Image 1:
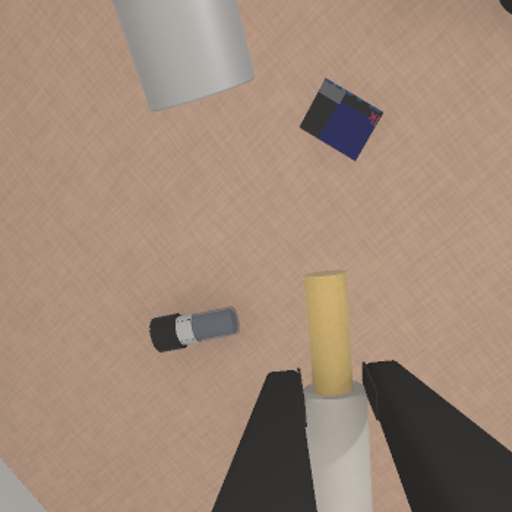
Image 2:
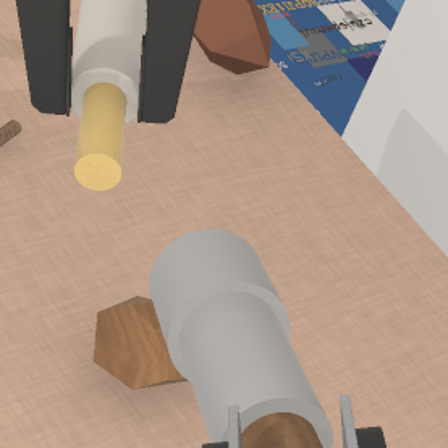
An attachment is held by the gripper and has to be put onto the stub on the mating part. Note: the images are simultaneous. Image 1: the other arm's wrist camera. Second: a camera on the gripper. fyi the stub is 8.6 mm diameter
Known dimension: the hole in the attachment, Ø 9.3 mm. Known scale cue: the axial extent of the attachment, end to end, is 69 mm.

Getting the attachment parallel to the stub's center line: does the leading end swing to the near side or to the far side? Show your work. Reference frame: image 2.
Leading end at (206, 280)
30 mm back along its center line: (243, 370)
If it were straight, that would be at (208, 412)
The difference has a component of 36.1 px to the near side
At about 4.69 px/mm, that's 36.1 / 4.69 = 7.7 mm
Its back end leans asin(7.7 / 30) = 15° that way, so its leading end points to the far side
Answer: near side

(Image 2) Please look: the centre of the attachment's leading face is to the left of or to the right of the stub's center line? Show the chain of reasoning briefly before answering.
Leading end at (206, 280), stub at (98, 172)
Gap along the axis ≈ 33.1 mm
Pushed straight on, it lands at (204, 164)
Its miss has a component of 106.5 px right
Scale that way ≈ 5.45 px/mm
Offset = 106.5 / 5.45 = 19.5 mm
Answer: right

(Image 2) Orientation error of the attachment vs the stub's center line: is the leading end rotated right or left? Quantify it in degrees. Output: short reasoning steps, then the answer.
Leading end at (206, 280)
30 mm back along its center line: (243, 370)
If it were straight, that would be at (208, 412)
The difference has a component of 31.9 px right
At about 6.8 px/mm, that's 31.9 / 6.8 = 4.7 mm
Its back end leans asin(4.7 / 30) = 9° that way, so its leading end points left
Answer: left, 9°

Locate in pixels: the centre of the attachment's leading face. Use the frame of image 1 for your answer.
(202, 94)

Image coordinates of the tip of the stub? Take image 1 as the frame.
(325, 273)

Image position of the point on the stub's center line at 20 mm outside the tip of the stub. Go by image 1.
(317, 165)

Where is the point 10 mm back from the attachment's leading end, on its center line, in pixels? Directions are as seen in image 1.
(183, 27)

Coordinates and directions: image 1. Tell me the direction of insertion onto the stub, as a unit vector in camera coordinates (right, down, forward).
[0.11, 0.94, 0.33]

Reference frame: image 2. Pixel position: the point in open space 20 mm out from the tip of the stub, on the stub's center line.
(91, 240)

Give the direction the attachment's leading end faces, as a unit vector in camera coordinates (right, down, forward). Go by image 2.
[-0.32, -0.46, 0.83]

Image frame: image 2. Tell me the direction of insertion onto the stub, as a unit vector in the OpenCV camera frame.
[-0.13, -0.67, 0.73]

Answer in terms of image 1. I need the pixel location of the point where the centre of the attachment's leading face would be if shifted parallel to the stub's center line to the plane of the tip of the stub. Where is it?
(227, 286)
